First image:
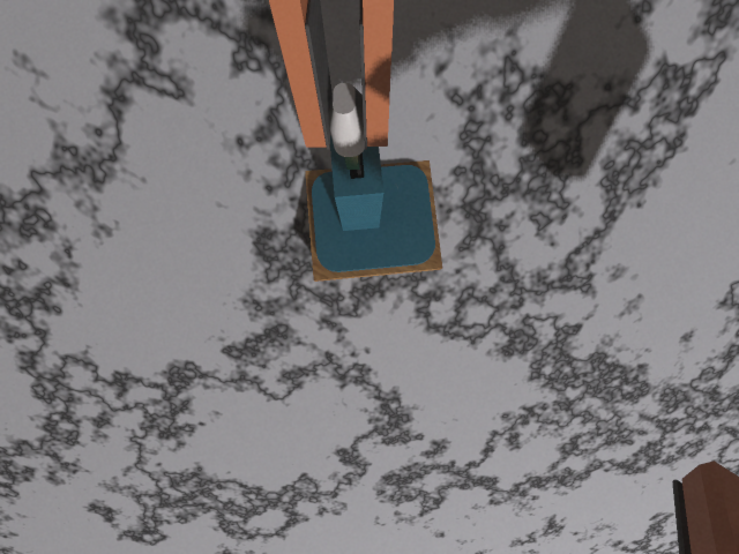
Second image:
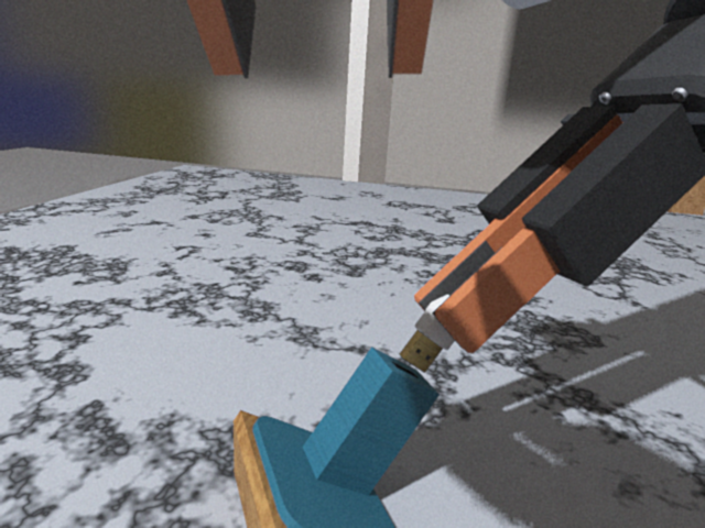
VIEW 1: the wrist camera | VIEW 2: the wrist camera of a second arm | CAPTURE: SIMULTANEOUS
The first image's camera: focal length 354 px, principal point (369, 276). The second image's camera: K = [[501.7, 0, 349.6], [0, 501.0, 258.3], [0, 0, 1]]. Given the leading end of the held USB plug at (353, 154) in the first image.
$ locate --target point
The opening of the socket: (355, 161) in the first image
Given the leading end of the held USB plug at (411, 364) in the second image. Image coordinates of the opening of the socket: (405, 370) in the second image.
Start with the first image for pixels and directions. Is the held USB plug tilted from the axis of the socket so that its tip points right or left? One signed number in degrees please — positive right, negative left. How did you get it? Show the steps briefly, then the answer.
Tip at (353, 154)
20 mm back along its center line: (347, 119)
If it were straight, that would be at (351, 124)
The difference has a component of 3.3 px left
At about 3.28 px/mm, that's 3.3 / 3.28 = 1.0 mm
Its tail end leans asin(1.0 / 20) = 3° that way, so its tip points right
So: 3
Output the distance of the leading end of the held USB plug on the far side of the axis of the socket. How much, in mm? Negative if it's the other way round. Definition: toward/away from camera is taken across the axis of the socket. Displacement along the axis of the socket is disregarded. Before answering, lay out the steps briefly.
The first image: tip at (353, 154), socket at (355, 161)
The second image: tip at (411, 364), socket at (405, 370)
Let g be the gap along the axis, d the offset away from the first image's camera, and s the offset to the right in the first image
s ≈ -0.7 mm
In the first image it looks 2.5 mm out along the axis: 0.43 g + 0.9 d + 0.01 s = 2.5
In the second image it looks 3.3 mm out along the axis: 0.98 g + 0.13 d - 0.15 s = 3.3
Solving: g = 3.1 mm, d = 1.3 mm
So: 1.3
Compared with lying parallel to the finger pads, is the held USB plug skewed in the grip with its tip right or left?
right
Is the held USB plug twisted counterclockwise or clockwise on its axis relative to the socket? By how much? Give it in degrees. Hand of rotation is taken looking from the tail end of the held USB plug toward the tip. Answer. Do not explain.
clockwise, 6°
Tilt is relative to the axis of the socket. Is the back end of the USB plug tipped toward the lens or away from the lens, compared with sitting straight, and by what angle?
Away from the lens, 5°
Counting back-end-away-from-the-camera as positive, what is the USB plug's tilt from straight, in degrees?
5 degrees
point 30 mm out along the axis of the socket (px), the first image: (352, 114)
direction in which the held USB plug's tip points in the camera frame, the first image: [0.05, 0.20, 0.98]
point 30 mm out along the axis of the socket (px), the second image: (450, 305)
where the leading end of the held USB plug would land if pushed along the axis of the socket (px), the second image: (407, 370)
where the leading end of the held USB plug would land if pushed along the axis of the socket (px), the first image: (353, 158)
